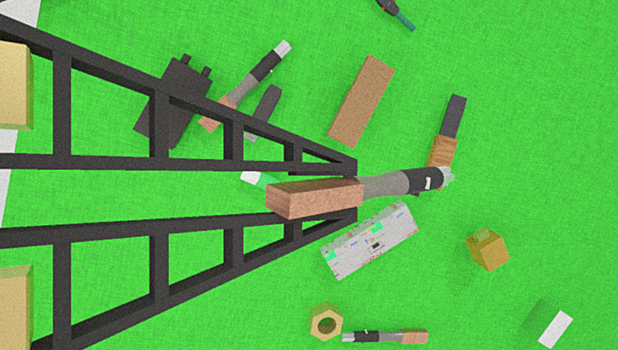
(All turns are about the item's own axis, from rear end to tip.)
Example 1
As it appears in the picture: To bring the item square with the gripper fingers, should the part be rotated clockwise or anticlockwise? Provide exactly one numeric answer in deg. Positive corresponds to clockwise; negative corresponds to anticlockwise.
-12
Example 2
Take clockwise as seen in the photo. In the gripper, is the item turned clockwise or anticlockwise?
clockwise
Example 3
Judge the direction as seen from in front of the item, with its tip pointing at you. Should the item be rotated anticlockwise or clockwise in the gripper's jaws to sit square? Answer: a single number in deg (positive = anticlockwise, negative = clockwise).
-12
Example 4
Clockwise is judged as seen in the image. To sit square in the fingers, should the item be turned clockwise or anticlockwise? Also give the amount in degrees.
12° anticlockwise
